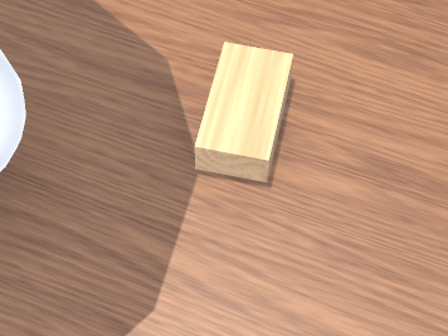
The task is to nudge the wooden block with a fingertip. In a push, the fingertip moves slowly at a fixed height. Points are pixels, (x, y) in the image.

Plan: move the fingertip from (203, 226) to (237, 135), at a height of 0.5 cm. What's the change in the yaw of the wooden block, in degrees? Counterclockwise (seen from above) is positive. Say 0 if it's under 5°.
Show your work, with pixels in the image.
In the image, it goes mostly up.
The center of mass is at (245, 110).
The push's line passes through the center of mass.
Pushing up, through the center of mass, slides it with almost no turn.
Answer: 0
